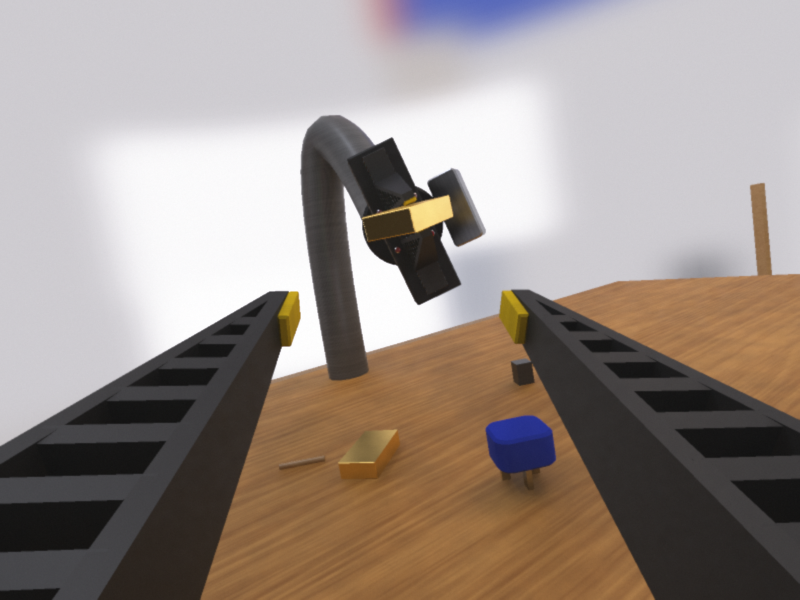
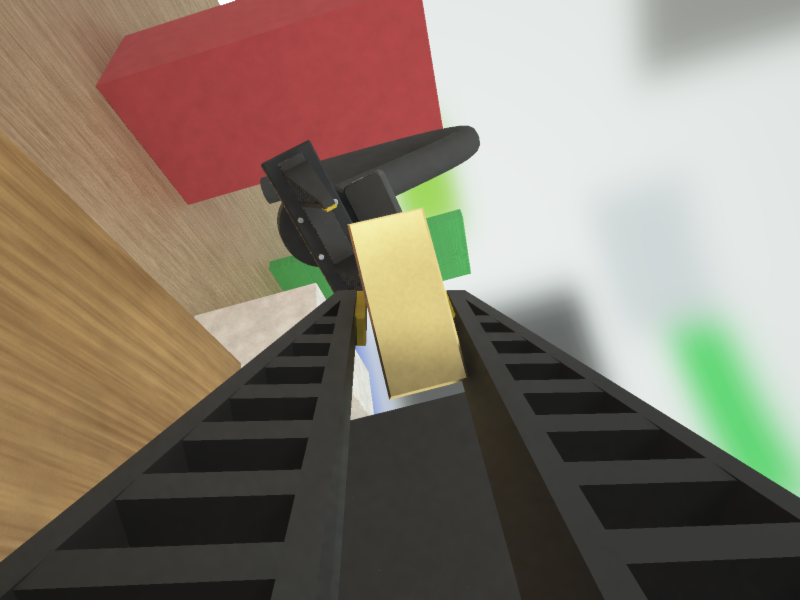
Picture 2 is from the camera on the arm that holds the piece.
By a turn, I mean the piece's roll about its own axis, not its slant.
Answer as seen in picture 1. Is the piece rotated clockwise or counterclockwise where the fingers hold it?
clockwise

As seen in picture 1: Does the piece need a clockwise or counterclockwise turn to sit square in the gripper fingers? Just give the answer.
counterclockwise

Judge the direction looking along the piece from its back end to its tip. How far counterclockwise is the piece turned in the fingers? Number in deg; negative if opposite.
13.1

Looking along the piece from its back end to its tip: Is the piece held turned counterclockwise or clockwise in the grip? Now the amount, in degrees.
counterclockwise, 13.1 degrees
